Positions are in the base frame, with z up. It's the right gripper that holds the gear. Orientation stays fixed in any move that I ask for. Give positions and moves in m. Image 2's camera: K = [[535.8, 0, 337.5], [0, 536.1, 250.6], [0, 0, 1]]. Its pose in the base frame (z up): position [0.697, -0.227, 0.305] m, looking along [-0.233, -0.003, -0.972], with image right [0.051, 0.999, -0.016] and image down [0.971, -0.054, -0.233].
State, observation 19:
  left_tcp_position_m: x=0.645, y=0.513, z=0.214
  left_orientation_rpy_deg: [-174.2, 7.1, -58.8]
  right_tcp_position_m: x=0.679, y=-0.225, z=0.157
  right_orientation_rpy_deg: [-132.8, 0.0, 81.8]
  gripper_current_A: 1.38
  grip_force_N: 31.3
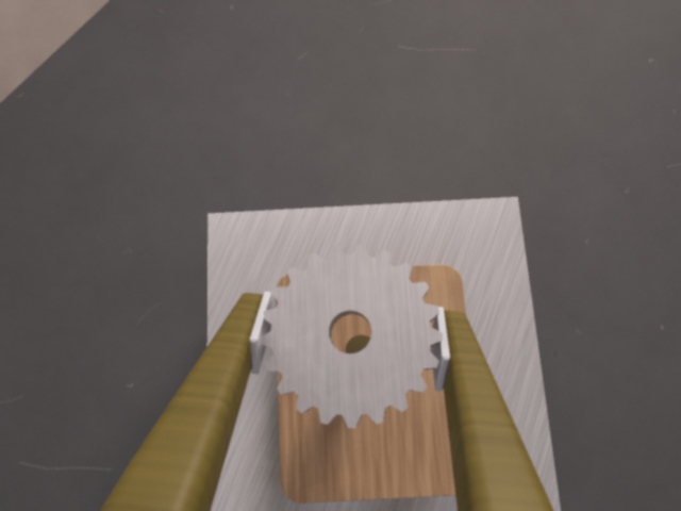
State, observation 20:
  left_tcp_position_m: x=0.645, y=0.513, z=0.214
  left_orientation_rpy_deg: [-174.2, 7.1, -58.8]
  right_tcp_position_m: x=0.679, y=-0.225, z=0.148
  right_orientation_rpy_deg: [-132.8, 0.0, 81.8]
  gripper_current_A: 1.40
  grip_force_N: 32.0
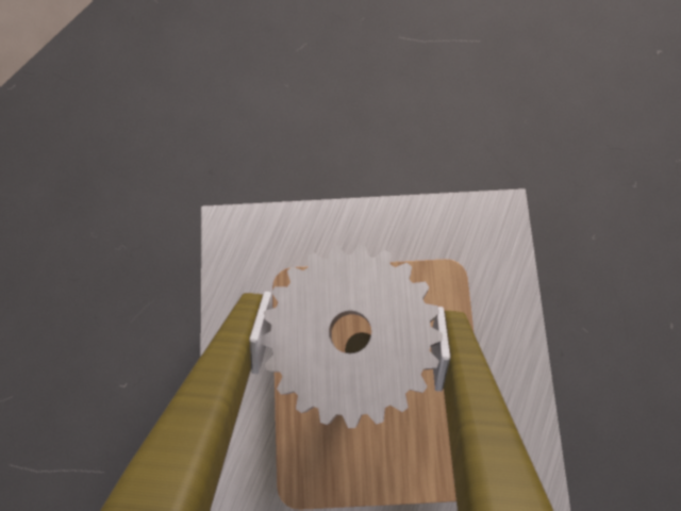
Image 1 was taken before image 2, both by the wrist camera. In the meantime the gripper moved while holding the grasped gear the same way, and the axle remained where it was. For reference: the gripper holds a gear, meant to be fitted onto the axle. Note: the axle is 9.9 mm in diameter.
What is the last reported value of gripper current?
1.40 A
